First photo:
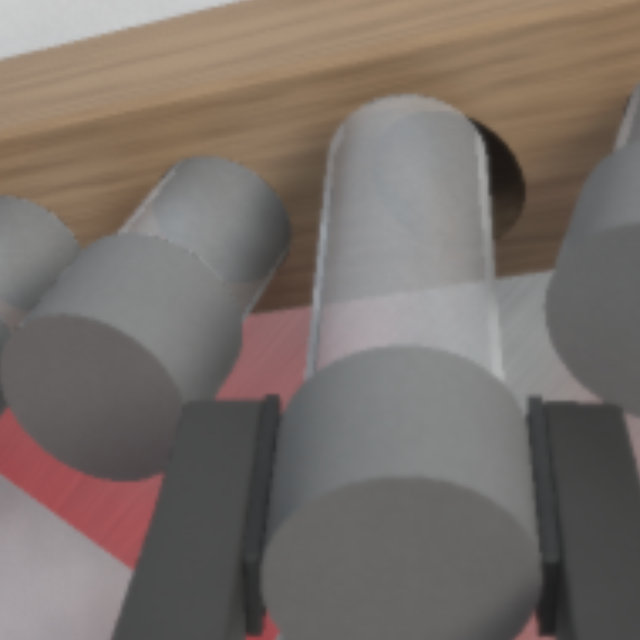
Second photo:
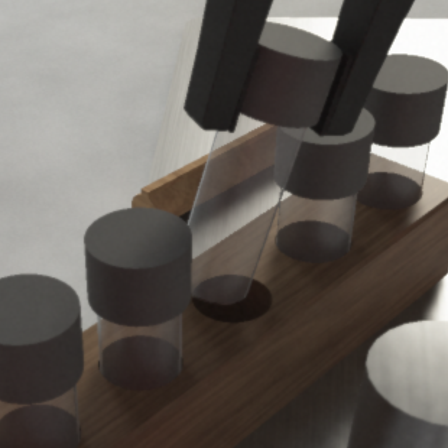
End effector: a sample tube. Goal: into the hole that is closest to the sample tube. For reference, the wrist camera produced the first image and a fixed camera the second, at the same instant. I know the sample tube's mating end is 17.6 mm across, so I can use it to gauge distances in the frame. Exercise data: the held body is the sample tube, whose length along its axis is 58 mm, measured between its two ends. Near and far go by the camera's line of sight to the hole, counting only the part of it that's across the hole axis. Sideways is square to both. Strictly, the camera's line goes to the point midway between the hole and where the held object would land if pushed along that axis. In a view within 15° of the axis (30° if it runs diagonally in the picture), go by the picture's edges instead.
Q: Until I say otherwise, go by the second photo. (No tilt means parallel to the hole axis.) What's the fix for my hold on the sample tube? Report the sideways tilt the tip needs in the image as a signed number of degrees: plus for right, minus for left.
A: 14.4°
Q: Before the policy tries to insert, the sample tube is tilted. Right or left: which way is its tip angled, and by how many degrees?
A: Left, 14.4 degrees
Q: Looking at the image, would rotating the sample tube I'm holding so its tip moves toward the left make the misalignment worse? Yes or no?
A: Yes
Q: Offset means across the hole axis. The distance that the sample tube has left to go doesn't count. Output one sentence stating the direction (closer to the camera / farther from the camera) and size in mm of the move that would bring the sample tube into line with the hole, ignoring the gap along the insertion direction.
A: Move it 1.2 mm closer to the camera.
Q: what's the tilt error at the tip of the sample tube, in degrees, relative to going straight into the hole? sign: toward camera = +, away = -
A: +8.3°
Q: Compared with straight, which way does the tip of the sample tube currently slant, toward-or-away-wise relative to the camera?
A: Toward the camera
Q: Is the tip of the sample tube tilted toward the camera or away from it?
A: toward
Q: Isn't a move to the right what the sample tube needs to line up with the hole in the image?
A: Yes
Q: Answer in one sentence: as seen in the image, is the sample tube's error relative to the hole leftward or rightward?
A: Its error is leftward.
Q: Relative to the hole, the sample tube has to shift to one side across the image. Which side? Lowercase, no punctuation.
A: right
